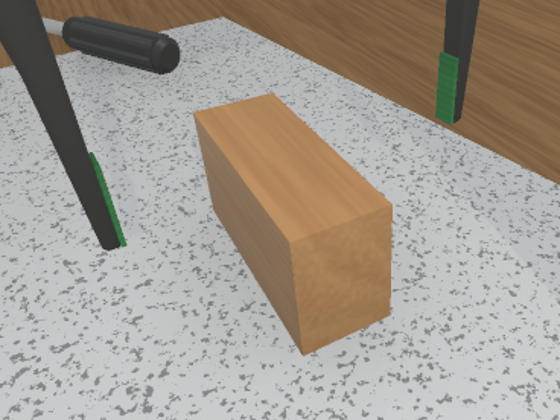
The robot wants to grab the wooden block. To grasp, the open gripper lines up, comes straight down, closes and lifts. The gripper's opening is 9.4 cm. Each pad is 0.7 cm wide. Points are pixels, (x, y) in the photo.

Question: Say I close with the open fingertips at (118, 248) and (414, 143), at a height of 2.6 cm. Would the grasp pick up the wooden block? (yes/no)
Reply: yes
